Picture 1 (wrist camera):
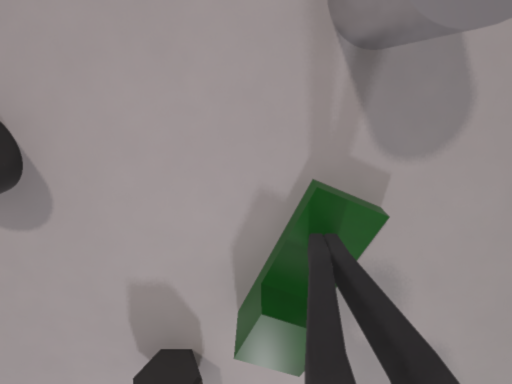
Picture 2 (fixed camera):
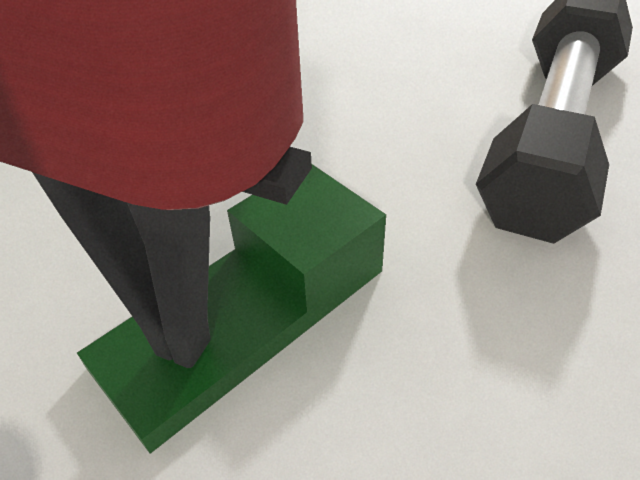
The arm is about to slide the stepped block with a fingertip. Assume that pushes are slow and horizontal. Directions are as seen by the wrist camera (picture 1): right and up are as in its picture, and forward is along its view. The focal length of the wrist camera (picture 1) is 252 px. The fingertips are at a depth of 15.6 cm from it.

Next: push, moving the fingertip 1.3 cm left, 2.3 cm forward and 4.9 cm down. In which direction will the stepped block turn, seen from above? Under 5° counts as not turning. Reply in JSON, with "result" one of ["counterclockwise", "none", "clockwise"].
{"result": "none"}

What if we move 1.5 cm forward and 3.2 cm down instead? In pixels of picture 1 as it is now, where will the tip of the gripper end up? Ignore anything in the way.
(316, 287)
